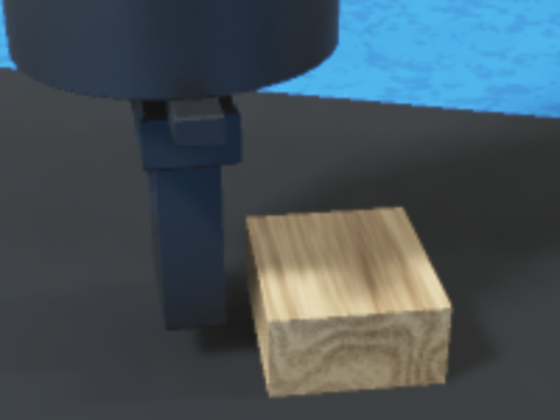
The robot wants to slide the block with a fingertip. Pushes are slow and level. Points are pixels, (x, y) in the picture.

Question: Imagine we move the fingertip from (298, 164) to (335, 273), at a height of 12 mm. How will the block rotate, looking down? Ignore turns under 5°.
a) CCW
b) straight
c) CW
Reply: b
